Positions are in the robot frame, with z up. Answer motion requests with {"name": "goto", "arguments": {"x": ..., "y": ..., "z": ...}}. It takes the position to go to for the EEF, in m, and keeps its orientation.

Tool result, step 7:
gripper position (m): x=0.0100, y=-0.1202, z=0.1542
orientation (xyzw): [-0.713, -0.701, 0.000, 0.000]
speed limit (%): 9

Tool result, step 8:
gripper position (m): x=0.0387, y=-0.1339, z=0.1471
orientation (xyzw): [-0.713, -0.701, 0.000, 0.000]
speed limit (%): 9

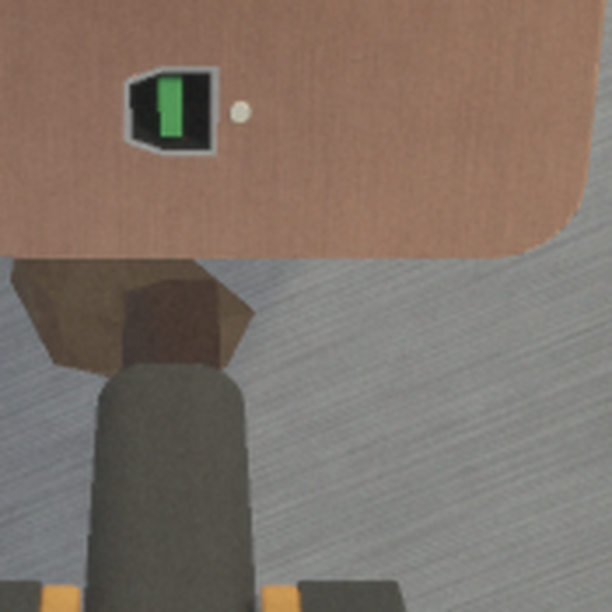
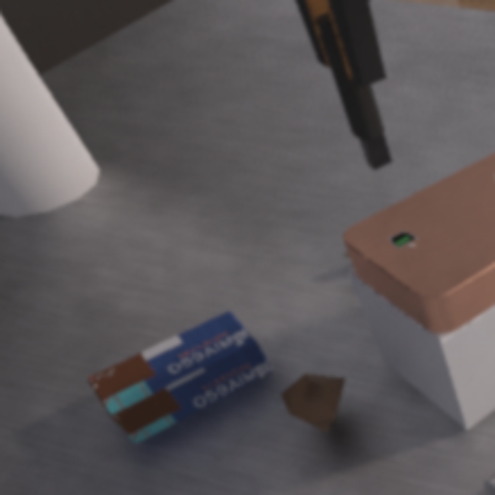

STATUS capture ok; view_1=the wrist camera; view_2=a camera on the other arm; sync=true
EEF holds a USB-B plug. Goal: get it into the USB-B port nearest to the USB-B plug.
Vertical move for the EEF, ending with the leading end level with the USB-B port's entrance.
{"name": "goto", "arguments": {"x": 0.0387, "y": -0.1339, "z": 0.1123}}
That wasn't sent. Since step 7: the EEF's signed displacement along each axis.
x=0.0287, y=-0.0137, z=-0.0071
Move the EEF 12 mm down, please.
{"name": "goto", "arguments": {"x": 0.0387, "y": -0.1339, "z": 0.1351}}
